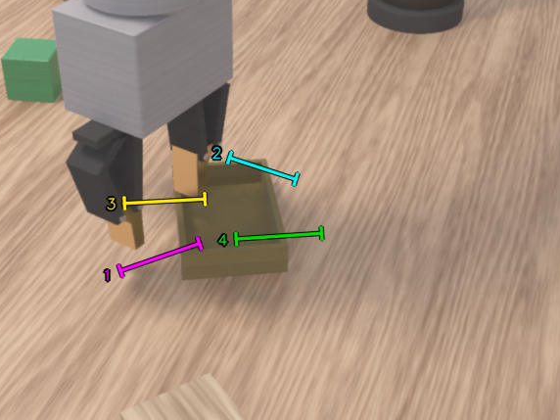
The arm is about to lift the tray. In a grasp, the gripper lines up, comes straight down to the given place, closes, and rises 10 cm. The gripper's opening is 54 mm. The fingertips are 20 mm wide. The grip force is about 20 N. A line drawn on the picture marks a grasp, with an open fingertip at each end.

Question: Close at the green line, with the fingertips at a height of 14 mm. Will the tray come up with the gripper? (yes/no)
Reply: yes
